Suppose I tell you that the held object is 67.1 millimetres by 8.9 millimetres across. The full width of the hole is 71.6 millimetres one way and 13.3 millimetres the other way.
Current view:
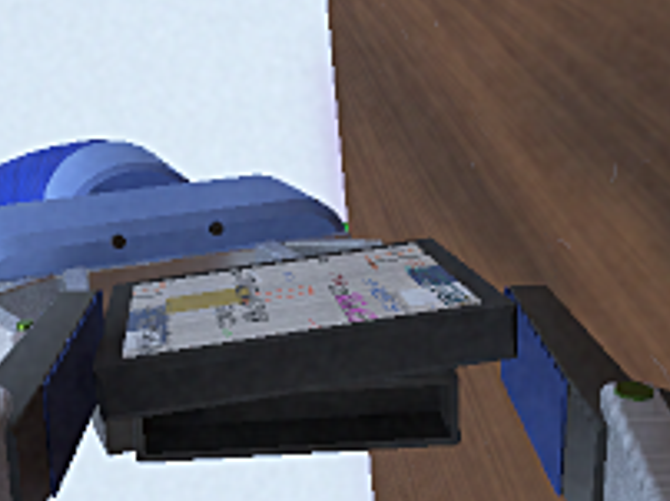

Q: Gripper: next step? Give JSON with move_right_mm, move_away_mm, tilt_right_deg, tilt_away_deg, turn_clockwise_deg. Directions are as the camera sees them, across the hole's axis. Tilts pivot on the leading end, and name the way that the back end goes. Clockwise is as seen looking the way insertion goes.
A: {"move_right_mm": 2.9, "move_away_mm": 38.2, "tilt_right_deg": -5, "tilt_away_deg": 3, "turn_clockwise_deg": 4}
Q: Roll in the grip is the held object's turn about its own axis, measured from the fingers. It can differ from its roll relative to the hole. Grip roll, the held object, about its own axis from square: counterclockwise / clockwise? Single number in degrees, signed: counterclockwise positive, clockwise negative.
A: +7
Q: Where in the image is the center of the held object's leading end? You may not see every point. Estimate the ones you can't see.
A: [275, 279]
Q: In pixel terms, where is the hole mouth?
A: [296, 419]
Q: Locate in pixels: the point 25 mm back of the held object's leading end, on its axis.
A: [288, 310]
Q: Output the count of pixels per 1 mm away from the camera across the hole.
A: 4.0
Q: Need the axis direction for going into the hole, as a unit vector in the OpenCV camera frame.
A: [0.00, -0.25, 0.97]
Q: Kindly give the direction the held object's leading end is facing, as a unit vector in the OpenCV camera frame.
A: [-0.09, -0.19, 0.98]
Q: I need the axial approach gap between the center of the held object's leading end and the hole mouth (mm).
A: 13.2 mm
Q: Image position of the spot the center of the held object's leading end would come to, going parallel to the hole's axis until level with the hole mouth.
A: [275, 262]
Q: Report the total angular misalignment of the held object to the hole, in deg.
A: 6°
